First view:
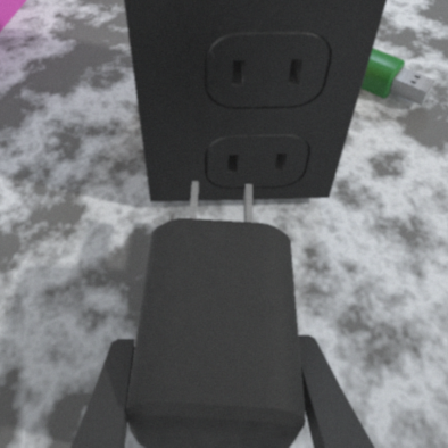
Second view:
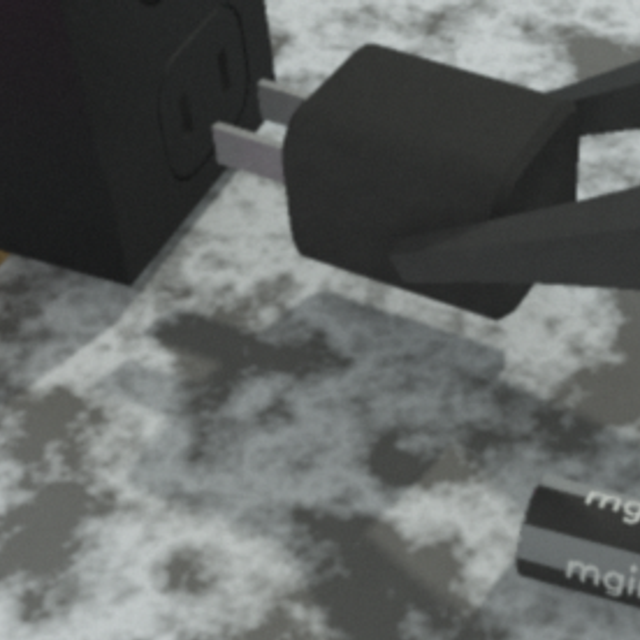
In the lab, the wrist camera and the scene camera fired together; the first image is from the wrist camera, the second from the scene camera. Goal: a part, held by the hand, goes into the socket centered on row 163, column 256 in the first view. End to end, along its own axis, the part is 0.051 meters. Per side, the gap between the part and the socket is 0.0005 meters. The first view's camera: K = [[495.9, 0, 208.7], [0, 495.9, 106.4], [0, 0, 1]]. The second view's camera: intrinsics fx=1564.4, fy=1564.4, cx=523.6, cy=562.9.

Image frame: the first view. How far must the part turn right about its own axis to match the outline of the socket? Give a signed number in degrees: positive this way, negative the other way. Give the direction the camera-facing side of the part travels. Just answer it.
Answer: -2
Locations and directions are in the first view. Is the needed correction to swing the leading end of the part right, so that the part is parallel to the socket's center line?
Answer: no
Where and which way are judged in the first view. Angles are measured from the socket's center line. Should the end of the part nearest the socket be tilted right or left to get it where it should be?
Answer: left
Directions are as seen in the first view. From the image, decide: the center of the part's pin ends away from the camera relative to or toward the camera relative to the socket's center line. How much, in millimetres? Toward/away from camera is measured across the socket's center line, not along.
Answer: toward, 5.7 mm
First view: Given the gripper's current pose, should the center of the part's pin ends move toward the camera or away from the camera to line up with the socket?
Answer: away
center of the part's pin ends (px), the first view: (221, 189)
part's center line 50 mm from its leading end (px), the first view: (213, 430)
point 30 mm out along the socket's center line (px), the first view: (270, 267)
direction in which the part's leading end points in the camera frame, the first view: [0.04, -0.69, 0.72]
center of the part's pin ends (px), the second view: (238, 119)
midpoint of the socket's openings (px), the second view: (205, 92)
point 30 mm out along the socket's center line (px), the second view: (376, 134)
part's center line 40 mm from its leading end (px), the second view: (473, 192)
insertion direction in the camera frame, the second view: [-0.93, -0.28, 0.22]
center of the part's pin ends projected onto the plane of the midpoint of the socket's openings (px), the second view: (169, 102)
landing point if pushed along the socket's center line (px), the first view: (219, 152)
